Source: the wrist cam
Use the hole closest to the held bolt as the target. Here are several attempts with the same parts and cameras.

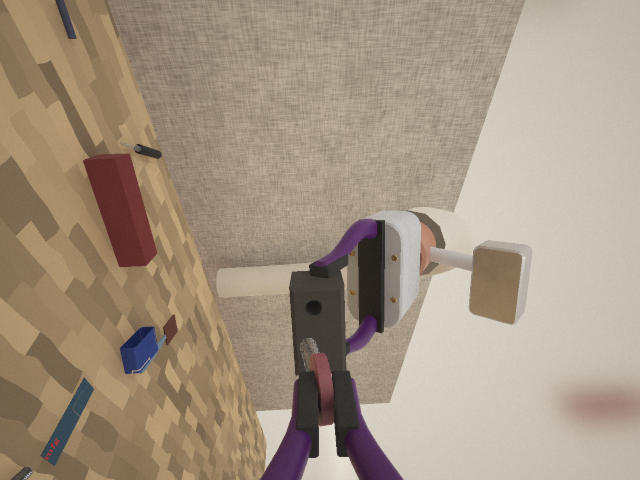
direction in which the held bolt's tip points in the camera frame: [-0.18, -0.20, 0.96]

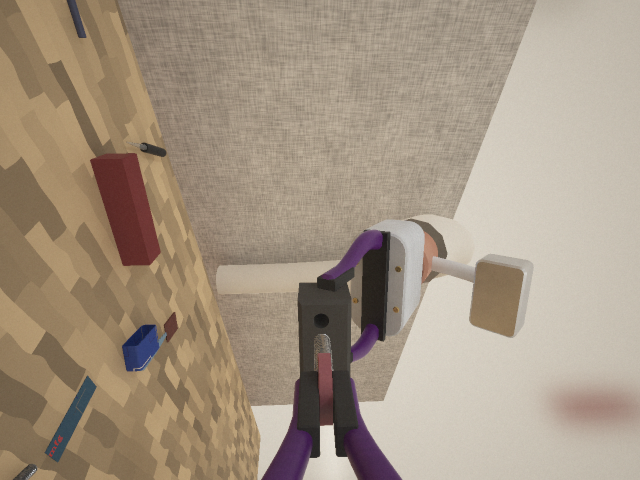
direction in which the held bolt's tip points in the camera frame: [-0.02, -0.27, 0.96]

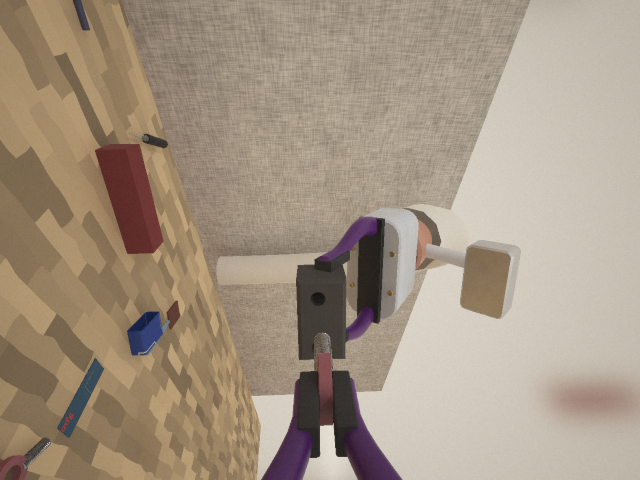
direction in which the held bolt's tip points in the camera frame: [-0.02, -0.28, 0.96]

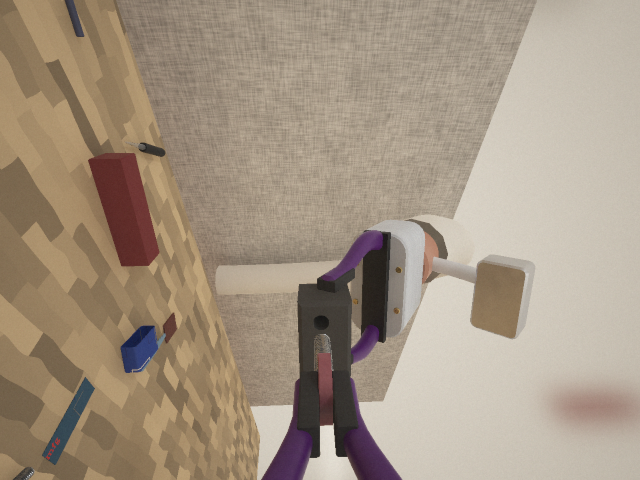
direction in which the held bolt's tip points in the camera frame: [-0.02, -0.27, 0.96]

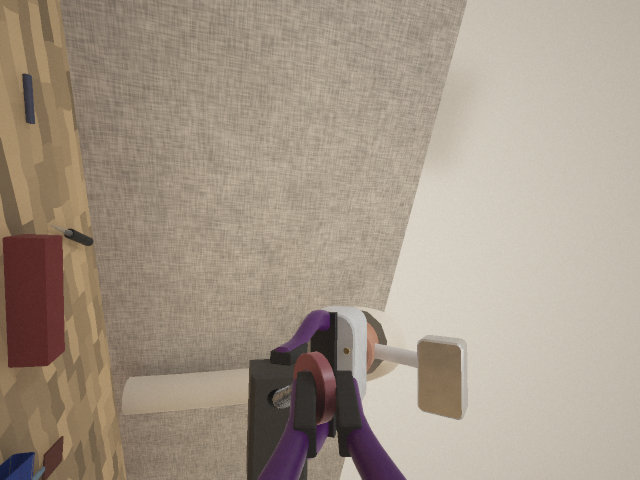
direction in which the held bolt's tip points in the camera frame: [-0.46, 0.49, 0.74]
